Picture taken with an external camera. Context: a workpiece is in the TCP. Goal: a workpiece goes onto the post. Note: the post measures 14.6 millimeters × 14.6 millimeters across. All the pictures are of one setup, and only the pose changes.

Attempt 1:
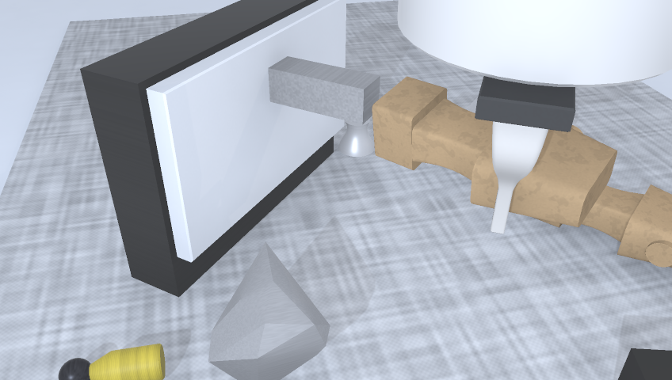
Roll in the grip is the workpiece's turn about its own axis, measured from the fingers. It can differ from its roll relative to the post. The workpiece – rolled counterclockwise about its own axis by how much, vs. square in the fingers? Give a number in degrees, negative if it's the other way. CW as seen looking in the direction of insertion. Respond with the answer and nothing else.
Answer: 7
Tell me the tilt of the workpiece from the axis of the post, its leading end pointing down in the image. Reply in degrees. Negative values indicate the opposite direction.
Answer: -5
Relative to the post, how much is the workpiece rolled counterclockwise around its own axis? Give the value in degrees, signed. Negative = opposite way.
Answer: 10
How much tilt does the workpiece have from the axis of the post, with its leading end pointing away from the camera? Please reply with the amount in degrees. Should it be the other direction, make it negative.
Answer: 10
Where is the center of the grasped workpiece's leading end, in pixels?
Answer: x=391, y=116
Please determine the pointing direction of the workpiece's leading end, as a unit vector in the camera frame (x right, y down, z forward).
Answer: [-0.78, -0.35, 0.52]

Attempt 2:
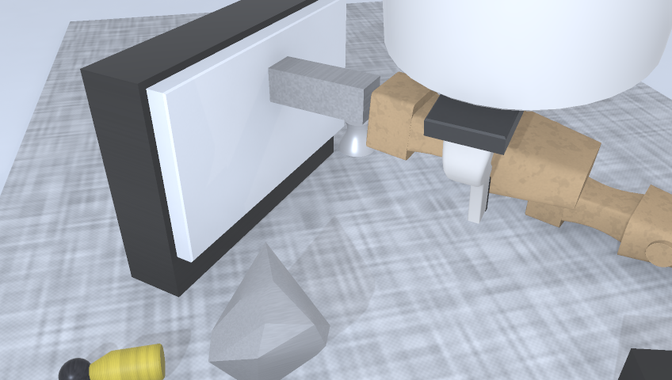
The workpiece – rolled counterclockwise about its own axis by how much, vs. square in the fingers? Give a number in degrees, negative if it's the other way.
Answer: -12
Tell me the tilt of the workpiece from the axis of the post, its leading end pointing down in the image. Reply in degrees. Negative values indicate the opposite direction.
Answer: -5
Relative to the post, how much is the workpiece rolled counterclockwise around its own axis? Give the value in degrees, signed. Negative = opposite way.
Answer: 1
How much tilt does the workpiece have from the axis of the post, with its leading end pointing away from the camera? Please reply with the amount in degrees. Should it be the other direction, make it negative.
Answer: 1
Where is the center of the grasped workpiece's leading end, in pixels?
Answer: x=382, y=108
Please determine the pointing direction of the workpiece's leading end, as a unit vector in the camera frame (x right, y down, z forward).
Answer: [-0.86, -0.34, 0.38]
